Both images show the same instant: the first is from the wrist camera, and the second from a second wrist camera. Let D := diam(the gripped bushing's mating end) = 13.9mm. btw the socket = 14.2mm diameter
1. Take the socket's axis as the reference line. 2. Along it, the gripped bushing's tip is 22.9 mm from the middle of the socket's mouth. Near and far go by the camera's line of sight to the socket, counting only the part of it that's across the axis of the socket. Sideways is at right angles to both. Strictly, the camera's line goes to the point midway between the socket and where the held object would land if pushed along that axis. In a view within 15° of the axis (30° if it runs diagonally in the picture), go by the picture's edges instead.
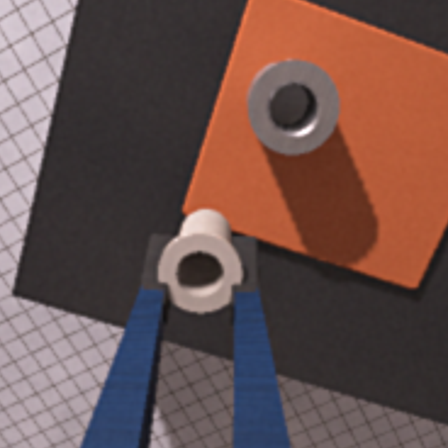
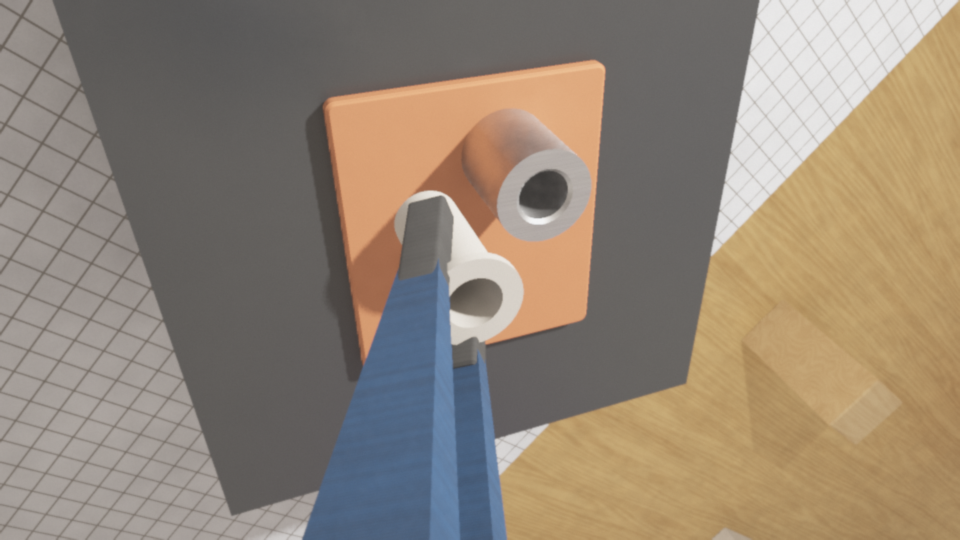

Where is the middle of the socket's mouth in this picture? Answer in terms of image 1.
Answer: [293, 108]

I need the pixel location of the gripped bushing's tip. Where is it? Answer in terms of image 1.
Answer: [206, 234]

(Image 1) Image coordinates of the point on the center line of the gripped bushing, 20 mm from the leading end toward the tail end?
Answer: [202, 257]

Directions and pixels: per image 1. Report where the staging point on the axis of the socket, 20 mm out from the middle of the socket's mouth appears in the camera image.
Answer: [301, 114]

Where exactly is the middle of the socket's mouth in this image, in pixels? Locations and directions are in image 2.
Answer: [545, 197]

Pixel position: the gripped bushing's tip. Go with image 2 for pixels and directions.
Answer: [426, 220]

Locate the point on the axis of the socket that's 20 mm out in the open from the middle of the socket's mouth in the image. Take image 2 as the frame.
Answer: [578, 234]

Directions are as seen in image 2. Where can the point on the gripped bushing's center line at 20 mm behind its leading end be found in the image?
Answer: [455, 270]

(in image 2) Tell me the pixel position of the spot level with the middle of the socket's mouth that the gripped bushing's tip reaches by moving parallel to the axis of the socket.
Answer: [399, 174]

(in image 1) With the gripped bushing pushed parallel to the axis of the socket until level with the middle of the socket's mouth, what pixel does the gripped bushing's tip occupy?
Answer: [209, 213]

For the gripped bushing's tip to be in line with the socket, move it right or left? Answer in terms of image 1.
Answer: right

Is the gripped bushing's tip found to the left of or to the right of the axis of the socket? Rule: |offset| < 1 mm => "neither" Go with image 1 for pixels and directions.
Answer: left

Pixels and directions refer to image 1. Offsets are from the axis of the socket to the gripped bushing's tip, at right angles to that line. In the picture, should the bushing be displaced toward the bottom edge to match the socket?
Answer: No

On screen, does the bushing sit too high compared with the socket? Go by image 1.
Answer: No
